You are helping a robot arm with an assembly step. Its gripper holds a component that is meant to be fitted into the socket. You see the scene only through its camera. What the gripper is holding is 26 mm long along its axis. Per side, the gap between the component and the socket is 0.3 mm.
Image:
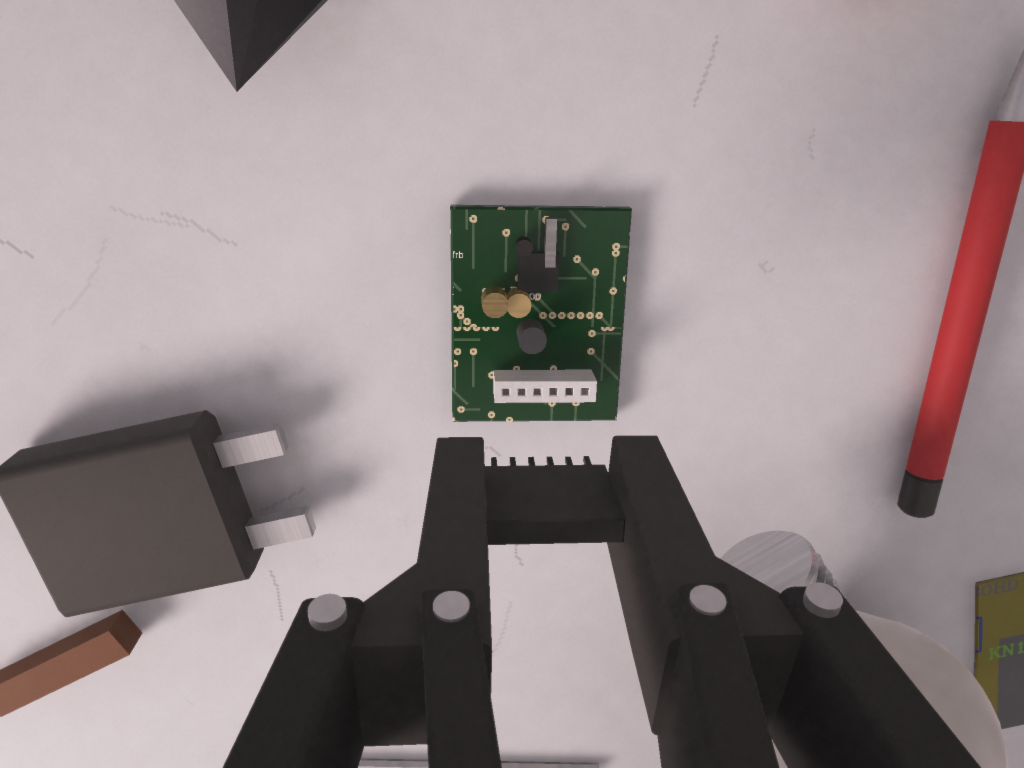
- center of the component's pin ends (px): (540, 459)
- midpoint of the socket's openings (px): (545, 392)
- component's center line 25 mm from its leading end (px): (555, 530)
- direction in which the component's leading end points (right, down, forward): [-0.07, -0.35, 0.93]
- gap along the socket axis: 27 mm
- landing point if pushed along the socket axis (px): (528, 405)
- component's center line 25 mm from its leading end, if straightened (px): (555, 529)
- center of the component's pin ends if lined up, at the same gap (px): (560, 443)
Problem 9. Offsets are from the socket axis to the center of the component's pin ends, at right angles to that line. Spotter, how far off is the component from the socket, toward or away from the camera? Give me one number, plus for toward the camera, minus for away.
-2 mm
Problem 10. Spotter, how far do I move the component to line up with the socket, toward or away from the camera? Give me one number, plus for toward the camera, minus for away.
+2 mm
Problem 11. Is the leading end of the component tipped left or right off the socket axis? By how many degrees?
0°
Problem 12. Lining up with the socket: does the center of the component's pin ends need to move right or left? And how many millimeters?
right, 4 mm
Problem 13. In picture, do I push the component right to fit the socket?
Yes
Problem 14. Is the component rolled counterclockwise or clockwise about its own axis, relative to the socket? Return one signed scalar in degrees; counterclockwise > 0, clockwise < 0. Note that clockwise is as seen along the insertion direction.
0
